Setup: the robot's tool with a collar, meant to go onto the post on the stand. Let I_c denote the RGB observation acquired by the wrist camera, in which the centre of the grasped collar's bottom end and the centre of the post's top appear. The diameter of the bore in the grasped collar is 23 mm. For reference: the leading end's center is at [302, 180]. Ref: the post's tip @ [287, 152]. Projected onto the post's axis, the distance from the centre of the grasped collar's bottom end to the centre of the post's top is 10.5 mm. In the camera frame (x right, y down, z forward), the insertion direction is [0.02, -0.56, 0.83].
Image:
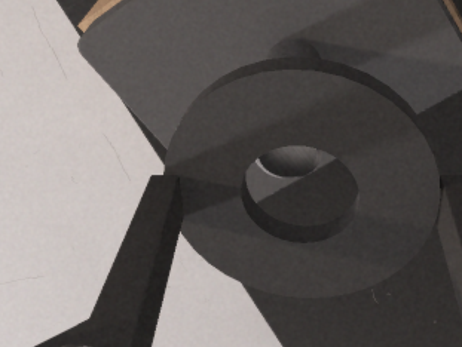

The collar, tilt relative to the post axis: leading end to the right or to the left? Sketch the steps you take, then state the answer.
Leading end at [302, 180]
10 mm back along its center line: [297, 210]
If it were straight, that would be at [301, 210]
The difference has a component of 4.0 px to the left
At about 5.31 px/mm, that's 4.0 / 5.31 = 0.8 mm
Its rear end leans asin(0.8 / 10) = 5° that way, so its leading end points to the right
Final answer: Right
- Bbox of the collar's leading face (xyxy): [171, 57, 437, 279]
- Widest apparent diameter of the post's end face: 59 px
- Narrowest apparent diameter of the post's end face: 50 px
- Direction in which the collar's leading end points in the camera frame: [0.09, -0.56, 0.82]
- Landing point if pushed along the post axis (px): [303, 153]
